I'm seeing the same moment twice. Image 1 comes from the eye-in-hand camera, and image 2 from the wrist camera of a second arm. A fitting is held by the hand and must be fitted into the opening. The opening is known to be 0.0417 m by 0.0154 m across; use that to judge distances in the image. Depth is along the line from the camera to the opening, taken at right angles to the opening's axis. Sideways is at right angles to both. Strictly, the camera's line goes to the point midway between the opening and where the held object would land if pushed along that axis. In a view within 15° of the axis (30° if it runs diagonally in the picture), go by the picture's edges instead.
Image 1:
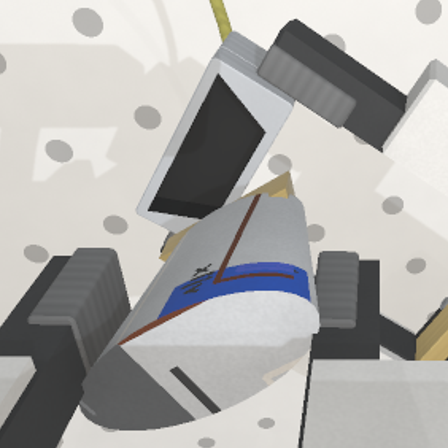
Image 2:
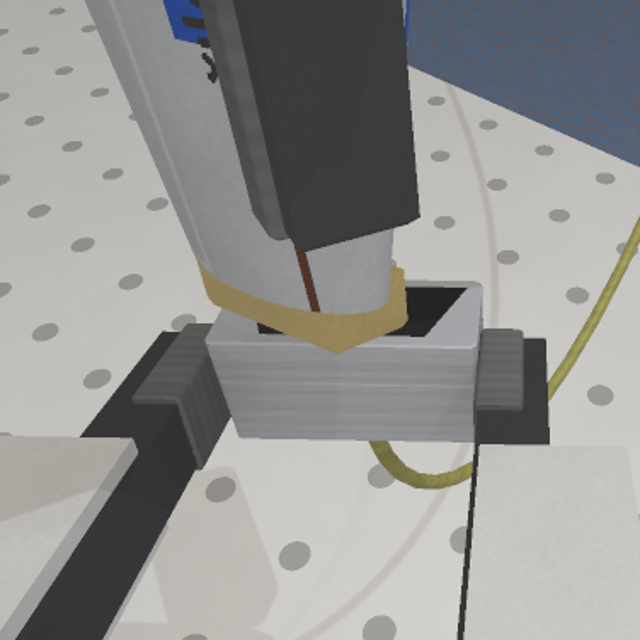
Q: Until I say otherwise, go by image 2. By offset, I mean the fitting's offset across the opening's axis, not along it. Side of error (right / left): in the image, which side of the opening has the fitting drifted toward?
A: Left
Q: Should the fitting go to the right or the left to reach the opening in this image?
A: The right
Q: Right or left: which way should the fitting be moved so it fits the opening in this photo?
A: right
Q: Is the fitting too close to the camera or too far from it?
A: Too close
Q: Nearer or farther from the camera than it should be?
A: nearer
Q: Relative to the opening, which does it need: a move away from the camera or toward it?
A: away
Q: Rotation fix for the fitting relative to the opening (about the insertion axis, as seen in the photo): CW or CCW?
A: CCW
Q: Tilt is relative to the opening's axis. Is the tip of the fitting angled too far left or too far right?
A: Too far left
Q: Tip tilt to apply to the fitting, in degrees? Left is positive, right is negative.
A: -2°
